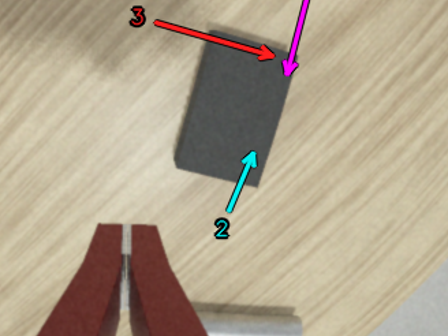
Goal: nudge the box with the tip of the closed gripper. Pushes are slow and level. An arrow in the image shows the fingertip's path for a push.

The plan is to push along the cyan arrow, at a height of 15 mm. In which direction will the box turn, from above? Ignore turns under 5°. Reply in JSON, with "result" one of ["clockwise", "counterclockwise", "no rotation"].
{"result": "counterclockwise"}

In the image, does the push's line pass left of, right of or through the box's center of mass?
Right of it

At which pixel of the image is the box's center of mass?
(234, 108)

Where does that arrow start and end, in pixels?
From (229, 210) to (253, 153)
